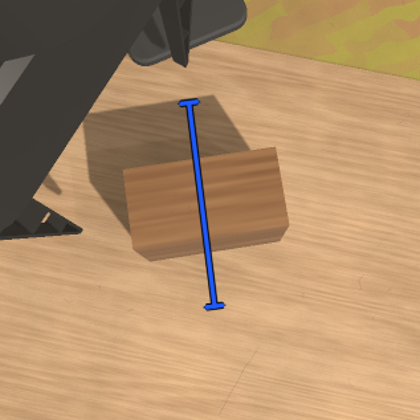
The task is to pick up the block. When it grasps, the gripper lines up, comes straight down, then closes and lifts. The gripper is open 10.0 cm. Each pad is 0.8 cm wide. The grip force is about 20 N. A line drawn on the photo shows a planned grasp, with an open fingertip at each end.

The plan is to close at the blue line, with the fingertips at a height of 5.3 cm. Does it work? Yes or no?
Yes
